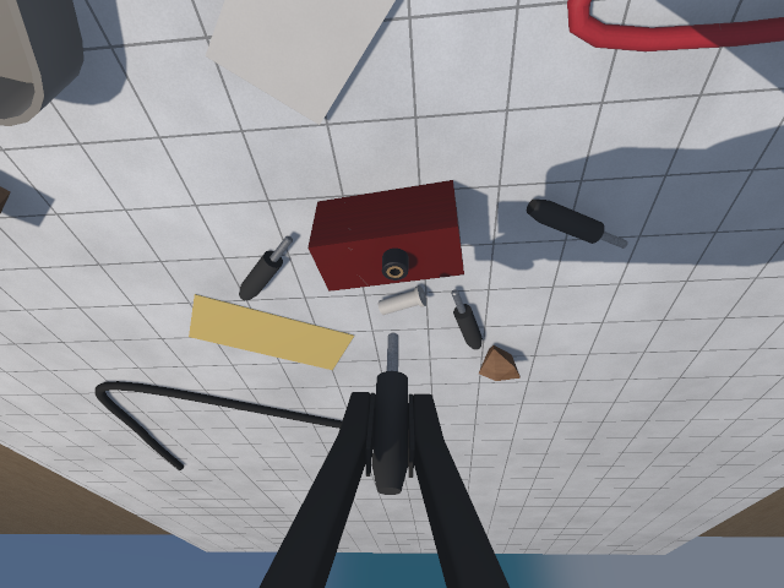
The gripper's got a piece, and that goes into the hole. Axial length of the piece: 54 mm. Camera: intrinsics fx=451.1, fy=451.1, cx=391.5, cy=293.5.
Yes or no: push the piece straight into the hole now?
Yes. It's lined up and straight, so guide it straight in.
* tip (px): (393, 334)
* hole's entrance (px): (395, 272)
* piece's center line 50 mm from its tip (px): (389, 476)
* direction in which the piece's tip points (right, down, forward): [0.02, -0.76, 0.65]
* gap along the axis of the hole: 31.0 mm
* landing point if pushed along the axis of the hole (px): (395, 272)
